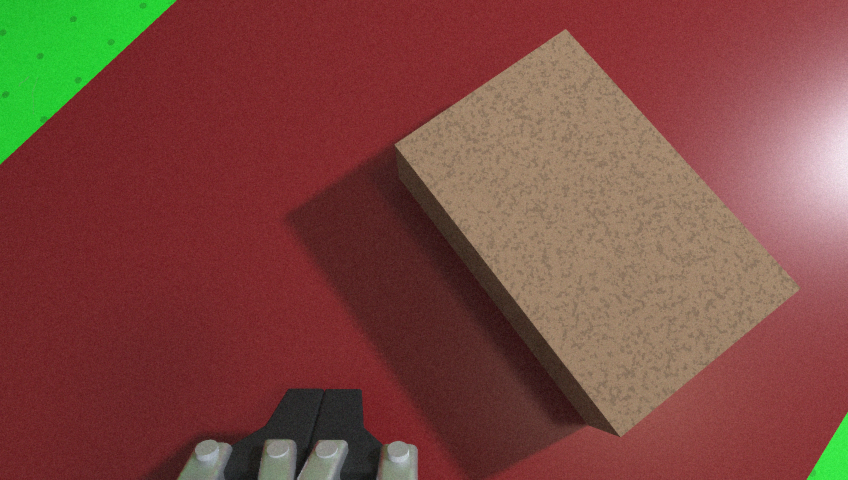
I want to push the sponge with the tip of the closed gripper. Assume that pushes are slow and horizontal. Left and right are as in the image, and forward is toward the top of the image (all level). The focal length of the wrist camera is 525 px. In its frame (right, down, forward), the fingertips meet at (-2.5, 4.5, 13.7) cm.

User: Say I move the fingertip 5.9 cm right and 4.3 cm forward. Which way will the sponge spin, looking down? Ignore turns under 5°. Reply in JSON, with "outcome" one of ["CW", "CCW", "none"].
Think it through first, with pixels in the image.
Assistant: The push goes from (326, 412) to (544, 251).
In the image, it goes mostly right.
The center of mass is at (576, 226). Projected to the push's height, it's at (580, 223).
The push's line passes through the center of mass.
Pushing right, through the center of mass, slides it with almost no turn.
Answer: {"outcome": "none"}
